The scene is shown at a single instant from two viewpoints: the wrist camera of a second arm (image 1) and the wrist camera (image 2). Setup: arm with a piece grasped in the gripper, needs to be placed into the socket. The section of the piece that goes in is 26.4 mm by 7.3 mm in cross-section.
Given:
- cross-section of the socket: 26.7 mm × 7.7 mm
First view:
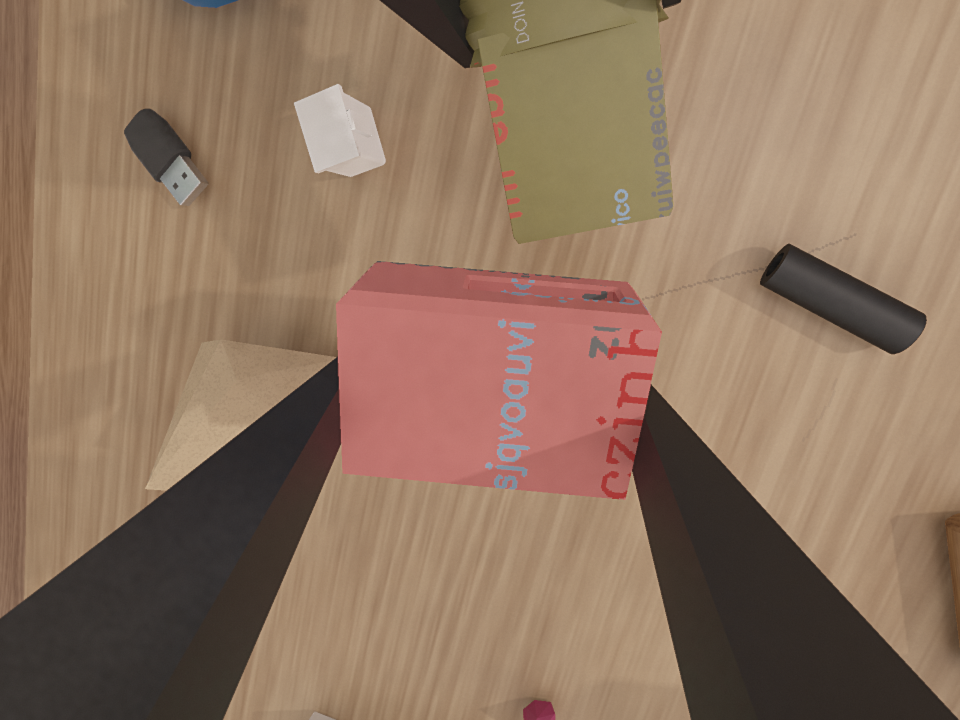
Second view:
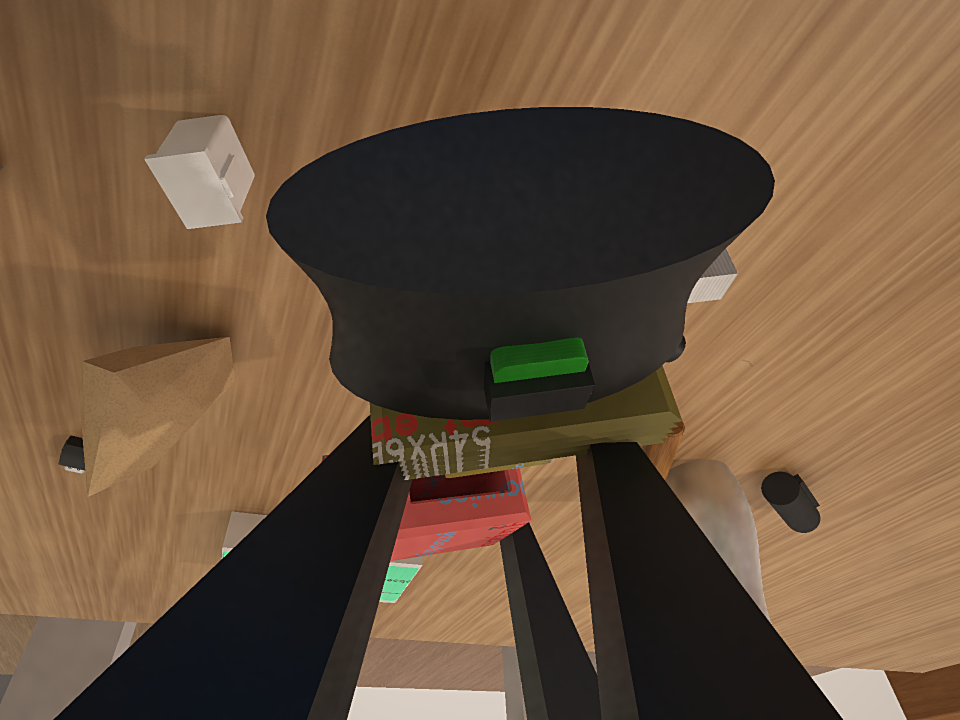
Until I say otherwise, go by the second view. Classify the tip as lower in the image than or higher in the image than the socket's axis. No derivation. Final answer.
higher

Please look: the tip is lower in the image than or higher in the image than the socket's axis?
higher

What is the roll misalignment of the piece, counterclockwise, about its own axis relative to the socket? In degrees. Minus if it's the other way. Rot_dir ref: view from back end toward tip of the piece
-3

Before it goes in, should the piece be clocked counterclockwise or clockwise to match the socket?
counterclockwise

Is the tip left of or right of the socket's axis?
right

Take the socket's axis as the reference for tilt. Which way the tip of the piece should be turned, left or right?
It should be turned to the left.

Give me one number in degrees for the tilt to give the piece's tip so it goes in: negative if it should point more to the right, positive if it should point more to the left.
+16°

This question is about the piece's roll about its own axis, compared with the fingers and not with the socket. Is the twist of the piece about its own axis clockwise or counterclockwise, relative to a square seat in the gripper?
counterclockwise
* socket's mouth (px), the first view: (543, 287)
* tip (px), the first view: (591, 227)
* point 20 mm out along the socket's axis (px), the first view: (557, 169)
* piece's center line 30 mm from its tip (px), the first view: (564, 32)
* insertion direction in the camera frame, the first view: [-0.07, 0.91, 0.41]
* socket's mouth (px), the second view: (459, 480)
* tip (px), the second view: (496, 457)
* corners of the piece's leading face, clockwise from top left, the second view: (444, 451), (542, 438), (547, 463), (448, 478)
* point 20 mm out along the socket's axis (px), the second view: (481, 455)
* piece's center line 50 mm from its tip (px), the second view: (507, 359)
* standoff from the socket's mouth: 11 mm
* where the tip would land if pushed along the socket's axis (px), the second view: (483, 471)
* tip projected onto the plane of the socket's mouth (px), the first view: (581, 288)
